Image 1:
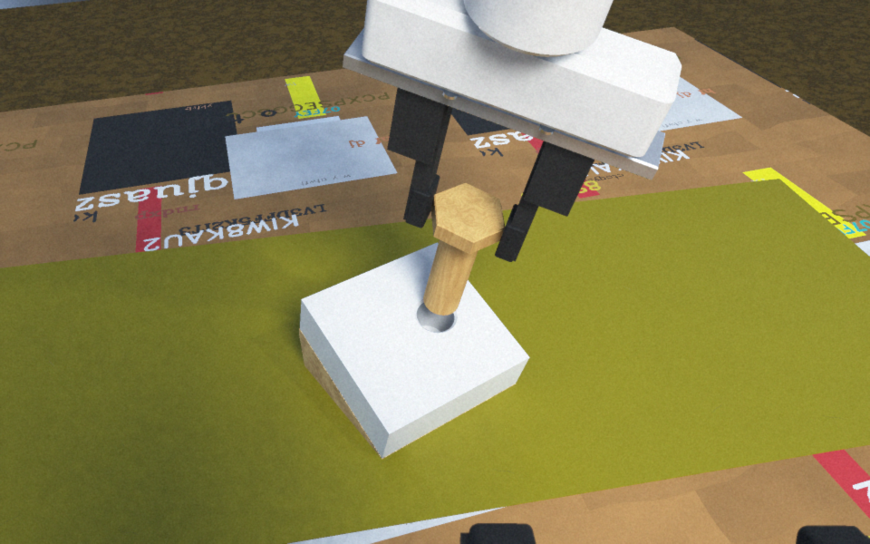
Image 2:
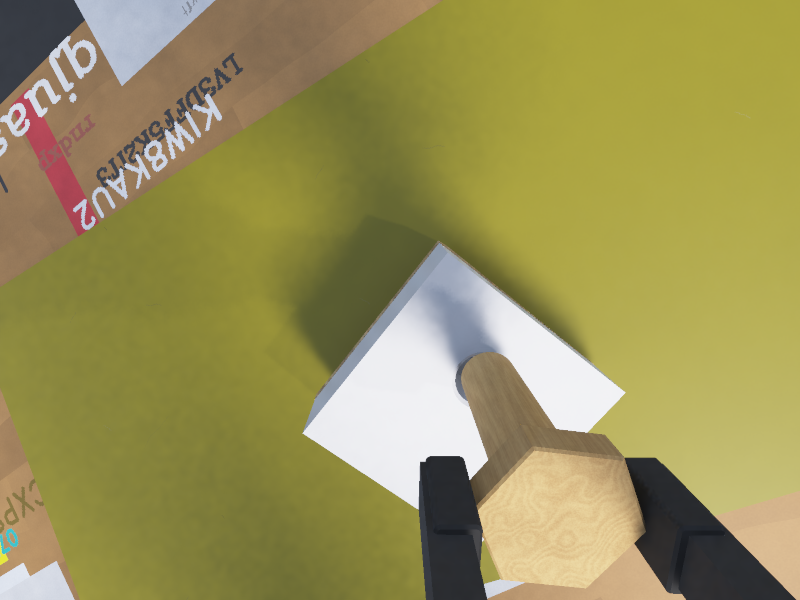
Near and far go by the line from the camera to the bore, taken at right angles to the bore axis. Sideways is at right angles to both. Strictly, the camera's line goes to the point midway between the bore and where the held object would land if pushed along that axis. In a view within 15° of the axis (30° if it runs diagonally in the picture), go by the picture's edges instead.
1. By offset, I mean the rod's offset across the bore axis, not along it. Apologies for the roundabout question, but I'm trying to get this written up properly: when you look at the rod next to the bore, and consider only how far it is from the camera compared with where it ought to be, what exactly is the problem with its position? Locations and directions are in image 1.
It's too far from the camera
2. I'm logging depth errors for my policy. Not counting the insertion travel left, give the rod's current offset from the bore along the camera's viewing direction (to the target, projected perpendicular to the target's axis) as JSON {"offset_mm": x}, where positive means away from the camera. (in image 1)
{"offset_mm": 4}
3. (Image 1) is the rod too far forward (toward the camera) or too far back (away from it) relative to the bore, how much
too far back, 4 mm
